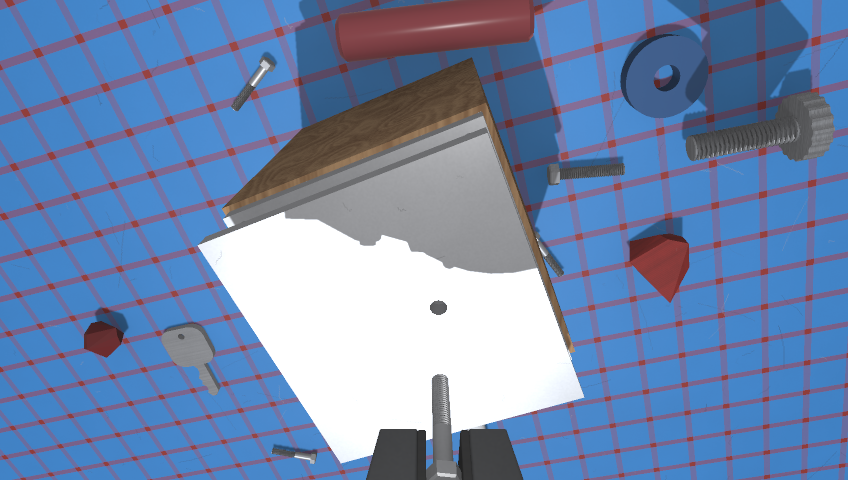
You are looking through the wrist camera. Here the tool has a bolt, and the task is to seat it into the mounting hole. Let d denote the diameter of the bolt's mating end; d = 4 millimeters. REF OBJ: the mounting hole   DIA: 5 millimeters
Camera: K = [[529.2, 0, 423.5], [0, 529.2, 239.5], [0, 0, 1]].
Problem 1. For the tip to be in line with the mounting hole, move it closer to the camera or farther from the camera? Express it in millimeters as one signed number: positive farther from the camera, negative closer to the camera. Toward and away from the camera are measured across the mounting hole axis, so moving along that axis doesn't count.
0

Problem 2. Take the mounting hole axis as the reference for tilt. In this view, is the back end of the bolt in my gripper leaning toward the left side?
No

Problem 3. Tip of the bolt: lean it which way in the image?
Right

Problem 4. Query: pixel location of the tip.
[439, 380]

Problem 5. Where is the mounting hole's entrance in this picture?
[438, 307]

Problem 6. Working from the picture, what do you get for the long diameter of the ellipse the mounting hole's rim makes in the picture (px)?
18 px

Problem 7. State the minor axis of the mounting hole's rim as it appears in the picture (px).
15 px

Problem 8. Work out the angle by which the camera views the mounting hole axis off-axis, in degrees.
33°

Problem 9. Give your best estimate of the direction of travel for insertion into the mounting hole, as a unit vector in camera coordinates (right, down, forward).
[0.04, -0.44, 0.90]

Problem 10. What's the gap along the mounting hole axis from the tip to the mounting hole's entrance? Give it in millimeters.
31 mm

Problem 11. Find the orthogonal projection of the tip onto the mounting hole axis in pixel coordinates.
[436, 381]

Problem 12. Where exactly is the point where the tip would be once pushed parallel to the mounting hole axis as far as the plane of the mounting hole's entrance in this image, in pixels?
[441, 306]

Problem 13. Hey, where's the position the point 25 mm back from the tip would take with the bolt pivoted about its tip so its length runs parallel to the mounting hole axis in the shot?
[437, 469]
